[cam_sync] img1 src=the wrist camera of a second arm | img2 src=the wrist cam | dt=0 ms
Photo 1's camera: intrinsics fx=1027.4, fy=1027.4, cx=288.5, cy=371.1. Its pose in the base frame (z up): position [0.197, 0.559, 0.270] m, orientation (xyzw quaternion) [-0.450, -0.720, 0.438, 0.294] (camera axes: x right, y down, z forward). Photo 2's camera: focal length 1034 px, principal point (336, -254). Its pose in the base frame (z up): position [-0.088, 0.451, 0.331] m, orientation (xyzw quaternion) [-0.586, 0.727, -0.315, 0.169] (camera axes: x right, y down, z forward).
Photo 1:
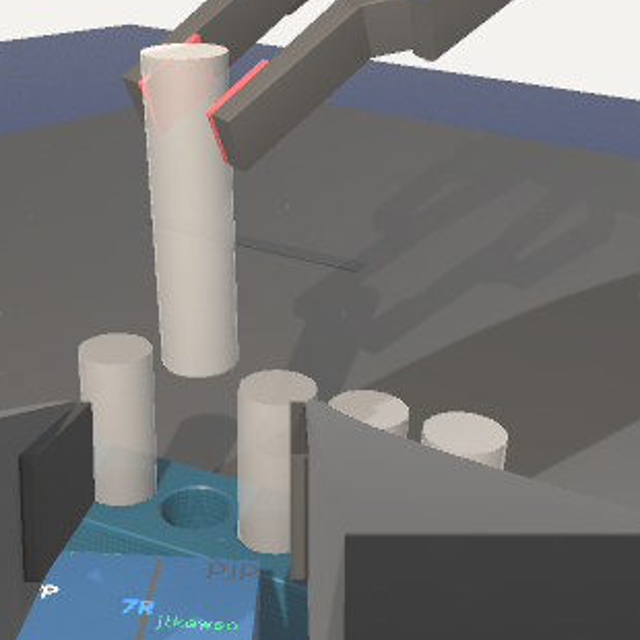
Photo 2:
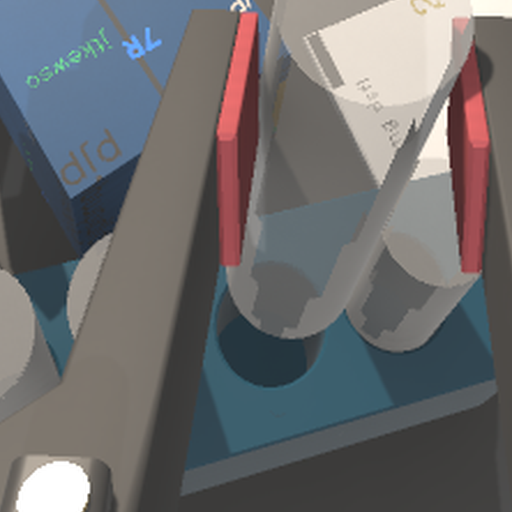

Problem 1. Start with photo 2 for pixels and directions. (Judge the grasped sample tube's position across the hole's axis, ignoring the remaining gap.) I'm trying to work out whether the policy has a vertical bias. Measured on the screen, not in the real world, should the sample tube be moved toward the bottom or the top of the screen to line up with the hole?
Top
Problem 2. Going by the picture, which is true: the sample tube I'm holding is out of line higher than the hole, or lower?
lower
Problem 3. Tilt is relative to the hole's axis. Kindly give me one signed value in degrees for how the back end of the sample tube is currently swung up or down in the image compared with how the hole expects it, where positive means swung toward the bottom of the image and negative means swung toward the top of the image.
-2°
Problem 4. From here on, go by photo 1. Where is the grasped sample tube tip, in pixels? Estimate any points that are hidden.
(200, 362)
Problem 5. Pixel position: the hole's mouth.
(196, 506)
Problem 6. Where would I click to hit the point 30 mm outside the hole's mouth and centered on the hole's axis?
(194, 424)
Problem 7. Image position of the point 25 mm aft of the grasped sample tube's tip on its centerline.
(196, 284)
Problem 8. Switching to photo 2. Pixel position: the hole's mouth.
(271, 323)
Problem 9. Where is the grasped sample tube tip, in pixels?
(290, 268)
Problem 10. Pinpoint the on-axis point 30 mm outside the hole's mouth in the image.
(284, 285)
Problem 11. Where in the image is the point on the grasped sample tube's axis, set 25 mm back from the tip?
(307, 216)
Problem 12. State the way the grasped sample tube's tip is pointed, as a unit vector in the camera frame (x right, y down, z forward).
[-0.14, 0.68, 0.72]
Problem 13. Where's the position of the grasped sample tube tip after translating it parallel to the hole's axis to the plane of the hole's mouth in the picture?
(268, 335)
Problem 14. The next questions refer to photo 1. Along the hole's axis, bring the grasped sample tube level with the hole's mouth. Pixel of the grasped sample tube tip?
(202, 504)
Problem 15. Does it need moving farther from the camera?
No.
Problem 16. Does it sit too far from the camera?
Yes.
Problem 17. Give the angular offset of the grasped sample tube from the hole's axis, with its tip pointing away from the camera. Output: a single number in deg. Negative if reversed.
1
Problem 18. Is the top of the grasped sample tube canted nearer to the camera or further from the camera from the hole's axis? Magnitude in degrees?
1° nearer
